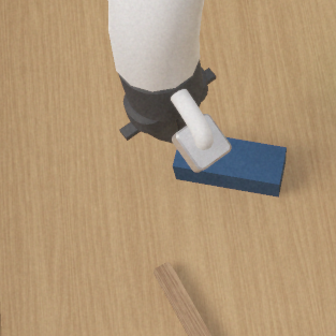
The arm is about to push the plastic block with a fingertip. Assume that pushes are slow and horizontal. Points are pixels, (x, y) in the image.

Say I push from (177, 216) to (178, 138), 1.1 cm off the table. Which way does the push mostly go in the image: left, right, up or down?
up

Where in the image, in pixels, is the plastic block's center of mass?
(230, 163)

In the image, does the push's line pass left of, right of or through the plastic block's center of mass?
Left of it

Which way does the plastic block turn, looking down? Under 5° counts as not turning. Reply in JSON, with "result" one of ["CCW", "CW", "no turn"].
{"result": "CW"}
